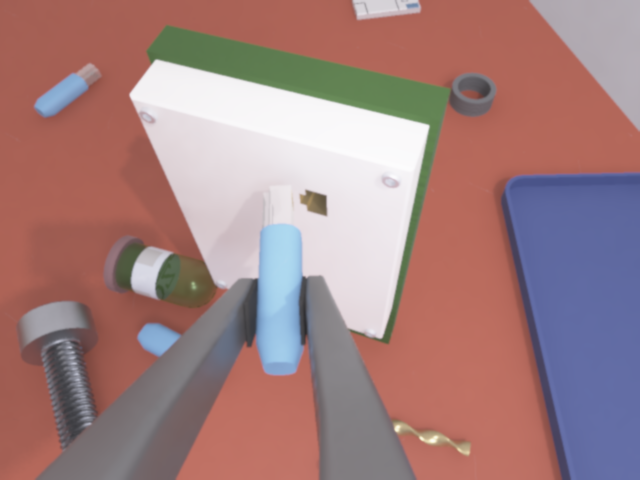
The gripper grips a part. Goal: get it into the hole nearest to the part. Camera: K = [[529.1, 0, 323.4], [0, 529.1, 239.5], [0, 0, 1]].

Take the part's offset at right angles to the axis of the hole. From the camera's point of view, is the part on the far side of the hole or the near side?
The near side
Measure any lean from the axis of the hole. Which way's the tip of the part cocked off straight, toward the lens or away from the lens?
Away
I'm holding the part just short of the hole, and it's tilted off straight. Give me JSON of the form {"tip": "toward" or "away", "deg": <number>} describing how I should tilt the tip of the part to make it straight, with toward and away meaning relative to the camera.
{"tip": "toward", "deg": 7}
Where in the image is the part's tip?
(282, 196)
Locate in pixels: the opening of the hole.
(316, 203)
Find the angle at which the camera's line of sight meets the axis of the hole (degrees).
58°
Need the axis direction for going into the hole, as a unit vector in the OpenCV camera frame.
[0.34, -0.81, 0.48]
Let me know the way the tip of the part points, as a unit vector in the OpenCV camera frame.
[-0.03, -0.85, 0.52]
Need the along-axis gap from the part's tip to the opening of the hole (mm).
5.7 mm
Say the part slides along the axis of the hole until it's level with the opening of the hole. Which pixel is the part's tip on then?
(288, 182)
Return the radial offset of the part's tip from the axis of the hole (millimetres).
11.7 mm
